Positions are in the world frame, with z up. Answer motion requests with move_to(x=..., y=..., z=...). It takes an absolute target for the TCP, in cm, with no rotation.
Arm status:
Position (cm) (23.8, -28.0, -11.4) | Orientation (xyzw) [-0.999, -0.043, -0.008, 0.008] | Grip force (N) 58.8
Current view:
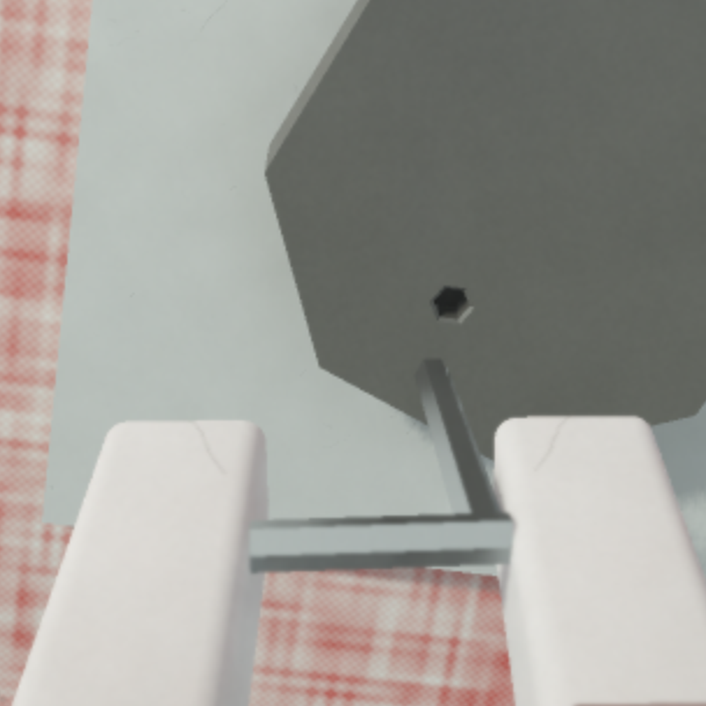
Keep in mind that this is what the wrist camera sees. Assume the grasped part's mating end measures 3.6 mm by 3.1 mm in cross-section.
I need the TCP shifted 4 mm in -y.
move_to(x=23.8, y=-28.4, z=-11.4)
